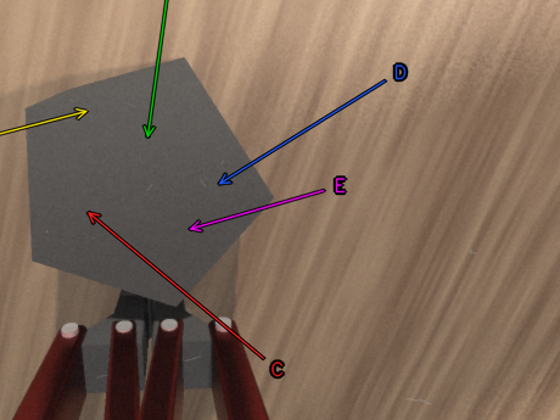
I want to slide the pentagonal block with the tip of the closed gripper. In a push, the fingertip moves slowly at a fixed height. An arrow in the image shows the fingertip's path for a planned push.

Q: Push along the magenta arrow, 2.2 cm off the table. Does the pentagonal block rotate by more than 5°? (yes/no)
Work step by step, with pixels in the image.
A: The push goes from (324, 190) to (190, 228).
In the image, it goes mostly left.
The center of mass is at (145, 168).
The push's line passes below the center of mass.
Pushing left, below the center of mass, turns it clockwise.
Answer: yes
